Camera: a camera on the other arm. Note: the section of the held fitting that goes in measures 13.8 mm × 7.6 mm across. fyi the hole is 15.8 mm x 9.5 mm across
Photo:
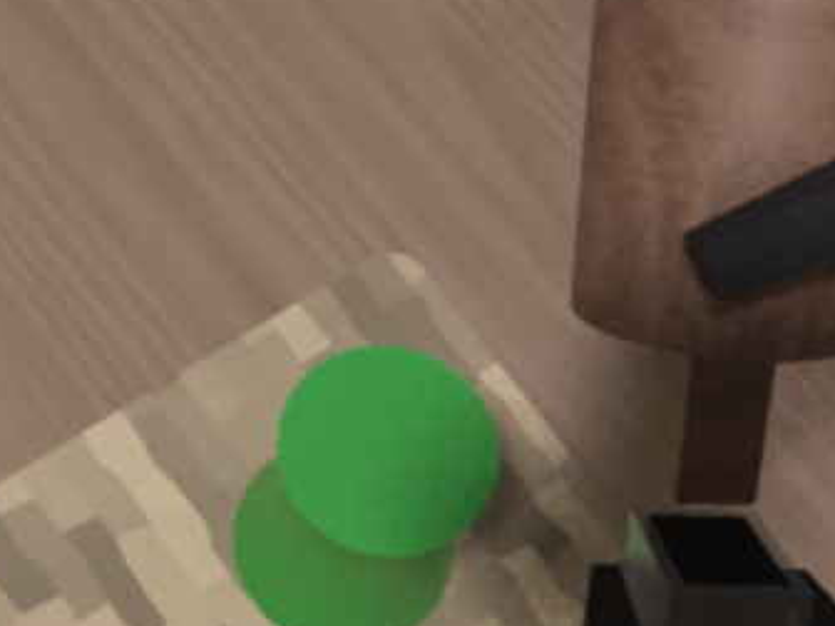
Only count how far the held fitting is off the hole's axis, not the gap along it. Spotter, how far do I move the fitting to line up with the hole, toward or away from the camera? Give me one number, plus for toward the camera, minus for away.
+9.4 mm
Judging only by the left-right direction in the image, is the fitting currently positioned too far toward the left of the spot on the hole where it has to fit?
Yes
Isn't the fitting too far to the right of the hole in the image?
No
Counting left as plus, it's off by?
2.5 mm
